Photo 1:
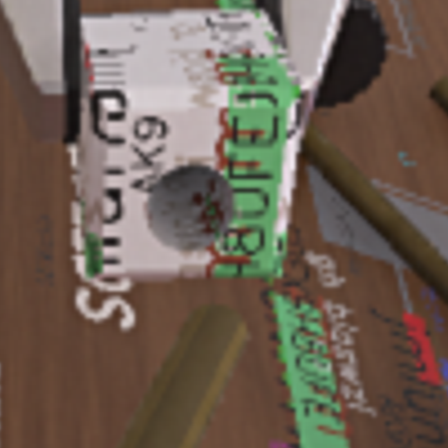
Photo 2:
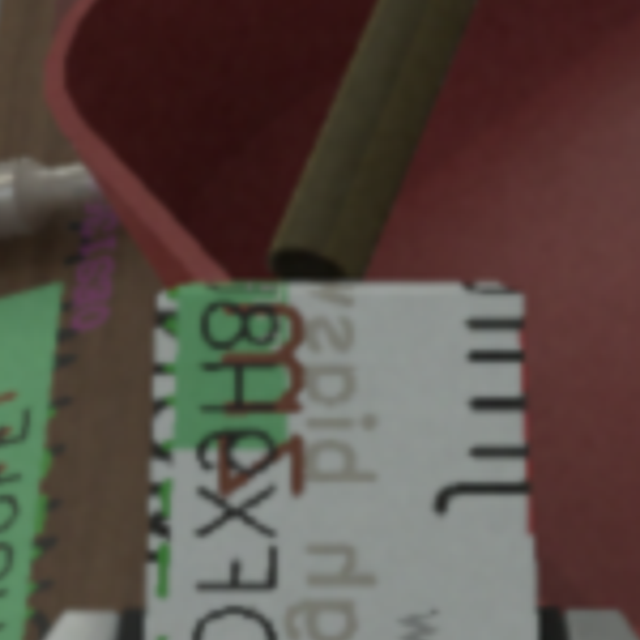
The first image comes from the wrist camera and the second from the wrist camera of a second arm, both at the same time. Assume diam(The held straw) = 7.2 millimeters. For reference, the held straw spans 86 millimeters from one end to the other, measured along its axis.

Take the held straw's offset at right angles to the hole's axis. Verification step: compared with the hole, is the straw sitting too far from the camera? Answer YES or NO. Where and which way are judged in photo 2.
YES
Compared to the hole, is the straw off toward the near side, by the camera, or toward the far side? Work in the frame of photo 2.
Toward the far side, 9 mm.
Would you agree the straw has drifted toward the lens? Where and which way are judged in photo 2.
No
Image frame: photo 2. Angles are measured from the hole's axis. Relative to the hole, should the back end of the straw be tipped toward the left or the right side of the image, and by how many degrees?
Toward the left side, 20 degrees
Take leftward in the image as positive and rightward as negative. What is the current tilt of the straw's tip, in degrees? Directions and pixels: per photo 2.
20°
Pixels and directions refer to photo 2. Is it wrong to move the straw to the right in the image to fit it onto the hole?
No
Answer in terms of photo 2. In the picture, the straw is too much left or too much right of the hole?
Too much left
